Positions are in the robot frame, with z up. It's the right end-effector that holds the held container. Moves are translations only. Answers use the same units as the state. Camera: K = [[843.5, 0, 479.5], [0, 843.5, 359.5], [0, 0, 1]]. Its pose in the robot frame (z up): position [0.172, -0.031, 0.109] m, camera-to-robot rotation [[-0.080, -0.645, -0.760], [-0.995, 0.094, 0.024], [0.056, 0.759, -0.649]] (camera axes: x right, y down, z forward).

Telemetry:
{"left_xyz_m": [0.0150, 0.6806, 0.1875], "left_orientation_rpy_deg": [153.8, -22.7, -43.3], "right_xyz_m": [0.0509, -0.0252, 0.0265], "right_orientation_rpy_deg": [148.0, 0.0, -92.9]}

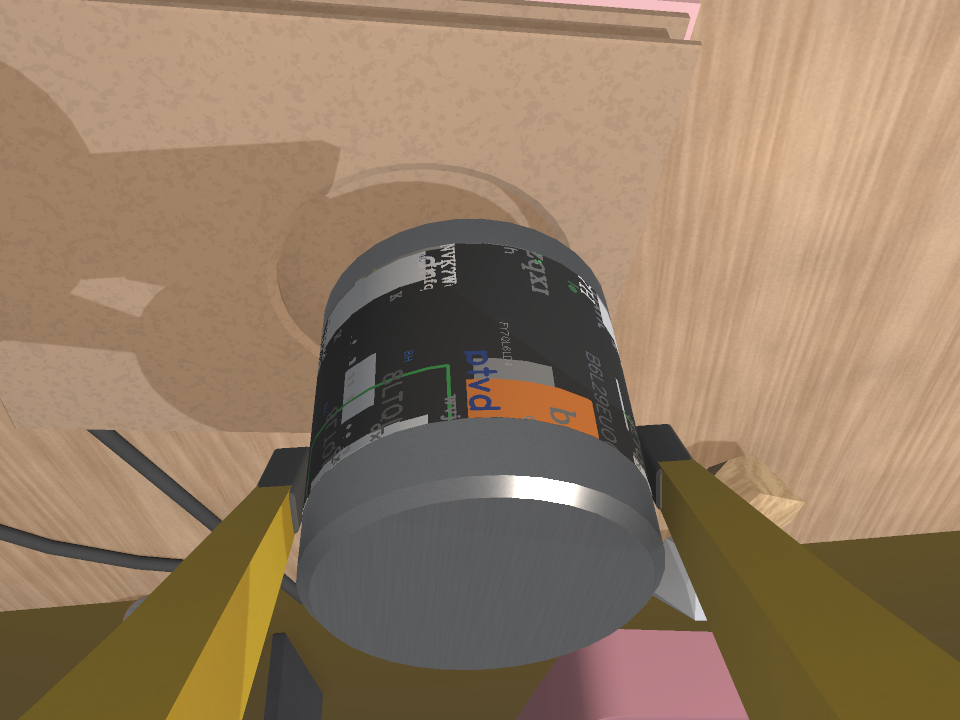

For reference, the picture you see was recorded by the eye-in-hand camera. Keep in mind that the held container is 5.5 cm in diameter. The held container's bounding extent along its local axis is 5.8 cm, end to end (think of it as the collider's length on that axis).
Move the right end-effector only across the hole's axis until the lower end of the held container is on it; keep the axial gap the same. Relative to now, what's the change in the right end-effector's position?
[0.0037, 0.0080, 0.0000]
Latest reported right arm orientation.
[148.0, 0.0, -92.9]
